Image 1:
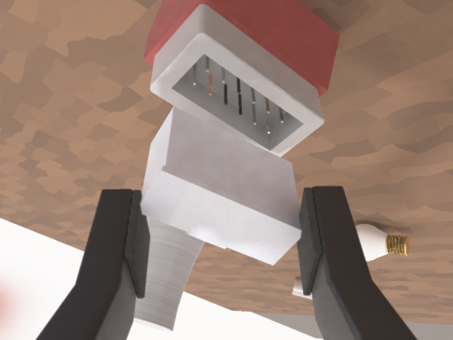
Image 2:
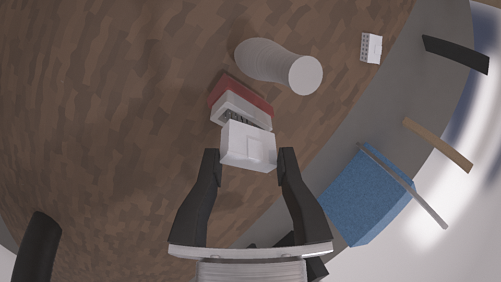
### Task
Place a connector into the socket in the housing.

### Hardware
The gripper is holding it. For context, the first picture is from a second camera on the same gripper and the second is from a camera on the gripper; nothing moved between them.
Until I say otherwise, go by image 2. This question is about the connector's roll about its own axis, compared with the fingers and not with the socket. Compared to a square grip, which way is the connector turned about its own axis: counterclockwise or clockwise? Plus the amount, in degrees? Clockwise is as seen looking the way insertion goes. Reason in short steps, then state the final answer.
Across its leading end, its midline runs from [225, 123] to [269, 137]
Square in the fingers, that would run from [223, 131] to [273, 130]
So it's rolled about 31° clockwise
=> Clockwise, 31 deg

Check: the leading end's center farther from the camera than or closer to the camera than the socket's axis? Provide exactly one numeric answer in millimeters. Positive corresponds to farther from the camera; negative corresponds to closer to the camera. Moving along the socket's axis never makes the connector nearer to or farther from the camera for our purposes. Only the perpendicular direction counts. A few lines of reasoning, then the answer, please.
Image 2: leading end at [248, 131], socket at [242, 124]
Image 1: leading end at [222, 152], socket at [239, 106]
Let g be the gap along the axis, d the offset away from image 2's camera, and s the offset to the right in image 2
s ≈ 5.2 mm
In image 2 it looks 5.0 mm out along the axis: 0.72 g + 0.69 d - 0.02 s = 5.0
In image 1 it looks 12.9 mm out along the axis: 0.63 g - 0.77 d - 0.06 s = 12.9
Solving: g = 13.2 mm, d = -6.4 mm
=> -6.4

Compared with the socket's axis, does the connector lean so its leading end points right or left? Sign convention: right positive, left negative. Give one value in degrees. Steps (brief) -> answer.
Leading end at [248, 131]
20 mm back along its center line: [249, 154]
If it were straight, that would be at [248, 152]
The difference has a component of 0.3 px right
At about 1.41 px/mm, that's 0.3 / 1.41 = 0.2 mm
Its rear end leans asin(0.2 / 20) = 1° that way, so its leading end points left
=> -1

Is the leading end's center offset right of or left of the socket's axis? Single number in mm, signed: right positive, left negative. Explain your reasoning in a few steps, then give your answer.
Leading end at [248, 131], socket at [242, 124]
Gap along the axis ≈ 13.1 mm
Pushed straight in, it lands at [248, 119]
Its miss has a component of 6.3 px right
Scale that way ≈ 1.21 px/mm
Offset = 6.3 / 1.21 = 5.2 mm
=> 5.2

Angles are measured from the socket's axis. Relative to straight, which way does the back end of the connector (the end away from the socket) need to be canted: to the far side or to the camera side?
Camera side

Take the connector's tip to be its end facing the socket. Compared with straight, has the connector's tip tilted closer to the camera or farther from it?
Closer to the camera.

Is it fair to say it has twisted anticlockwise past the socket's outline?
Yes

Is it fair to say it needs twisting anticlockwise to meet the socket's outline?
No
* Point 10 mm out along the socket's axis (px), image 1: [241, 129]
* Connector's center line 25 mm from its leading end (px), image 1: [222, 213]
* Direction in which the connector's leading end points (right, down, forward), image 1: [0.00, -0.64, 0.77]
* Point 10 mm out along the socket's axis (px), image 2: [241, 133]
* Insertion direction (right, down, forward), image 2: [-0.02, -0.78, 0.63]
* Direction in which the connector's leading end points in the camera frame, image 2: [-0.03, -0.85, 0.53]
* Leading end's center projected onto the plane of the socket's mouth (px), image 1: [222, 122]
